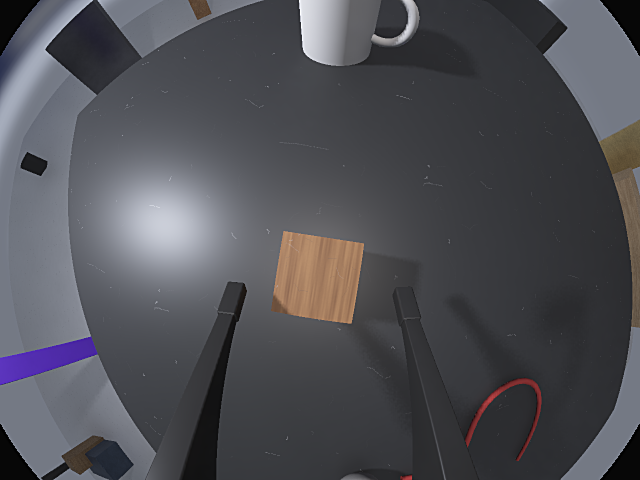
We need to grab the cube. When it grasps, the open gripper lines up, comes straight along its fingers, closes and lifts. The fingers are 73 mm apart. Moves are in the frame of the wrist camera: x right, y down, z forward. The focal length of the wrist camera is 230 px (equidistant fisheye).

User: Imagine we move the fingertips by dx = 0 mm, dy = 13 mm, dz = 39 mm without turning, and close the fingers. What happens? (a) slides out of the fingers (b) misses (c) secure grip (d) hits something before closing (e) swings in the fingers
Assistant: c

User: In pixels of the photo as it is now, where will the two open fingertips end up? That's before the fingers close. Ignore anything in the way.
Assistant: (264, 294) and (373, 297)

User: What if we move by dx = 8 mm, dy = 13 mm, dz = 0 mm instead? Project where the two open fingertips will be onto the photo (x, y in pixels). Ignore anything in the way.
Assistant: (263, 312) and (406, 314)

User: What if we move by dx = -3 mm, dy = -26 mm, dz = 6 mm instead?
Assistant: (243, 234) and (385, 238)

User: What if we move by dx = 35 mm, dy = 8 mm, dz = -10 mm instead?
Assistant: (315, 311) and (460, 306)

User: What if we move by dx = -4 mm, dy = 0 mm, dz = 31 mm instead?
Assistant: (255, 277) and (371, 280)

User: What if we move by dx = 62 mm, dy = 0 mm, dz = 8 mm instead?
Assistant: (368, 284) and (479, 281)
